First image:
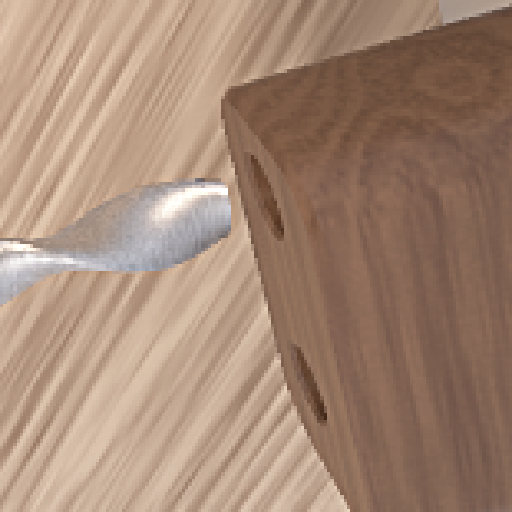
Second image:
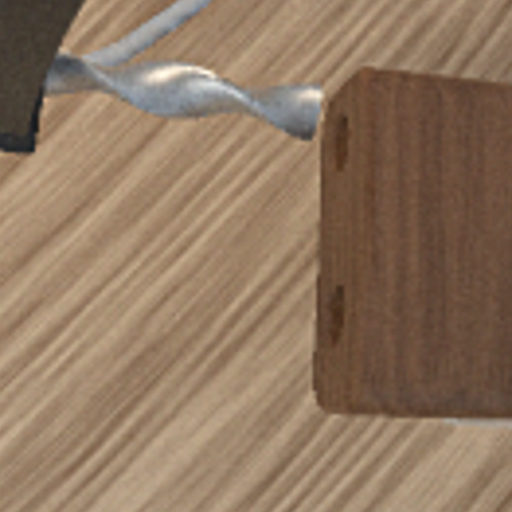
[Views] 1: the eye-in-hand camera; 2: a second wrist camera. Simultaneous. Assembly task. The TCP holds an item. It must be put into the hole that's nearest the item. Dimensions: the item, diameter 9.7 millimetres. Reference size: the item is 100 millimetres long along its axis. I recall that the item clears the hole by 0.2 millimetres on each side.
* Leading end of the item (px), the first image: (223, 208)
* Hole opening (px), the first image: (263, 194)
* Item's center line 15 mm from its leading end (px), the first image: (94, 243)
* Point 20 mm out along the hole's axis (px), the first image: (95, 240)
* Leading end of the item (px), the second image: (315, 113)
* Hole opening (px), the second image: (339, 143)
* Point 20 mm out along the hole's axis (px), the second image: (227, 133)
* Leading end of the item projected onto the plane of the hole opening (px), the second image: (347, 116)
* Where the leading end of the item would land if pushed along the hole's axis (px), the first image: (274, 194)
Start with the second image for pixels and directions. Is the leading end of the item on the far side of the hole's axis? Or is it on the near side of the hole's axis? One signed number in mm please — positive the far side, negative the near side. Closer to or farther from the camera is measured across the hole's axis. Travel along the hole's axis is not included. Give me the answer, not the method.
-4
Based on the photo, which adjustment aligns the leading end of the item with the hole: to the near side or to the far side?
Far side
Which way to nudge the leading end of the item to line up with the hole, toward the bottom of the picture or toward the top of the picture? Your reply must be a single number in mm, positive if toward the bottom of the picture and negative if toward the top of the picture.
5
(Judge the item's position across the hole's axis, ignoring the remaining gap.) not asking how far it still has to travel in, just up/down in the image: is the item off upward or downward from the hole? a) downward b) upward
b
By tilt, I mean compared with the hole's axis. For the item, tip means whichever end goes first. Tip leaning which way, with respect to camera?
Away from the camera.
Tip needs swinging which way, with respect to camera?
Toward the camera.
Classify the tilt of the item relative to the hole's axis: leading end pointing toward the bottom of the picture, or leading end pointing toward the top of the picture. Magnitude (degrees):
4 degrees down
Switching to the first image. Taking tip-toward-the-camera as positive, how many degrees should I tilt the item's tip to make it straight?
5 degrees
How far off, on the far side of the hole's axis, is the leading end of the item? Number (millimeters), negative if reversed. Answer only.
-6
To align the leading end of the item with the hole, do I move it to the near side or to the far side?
Far side
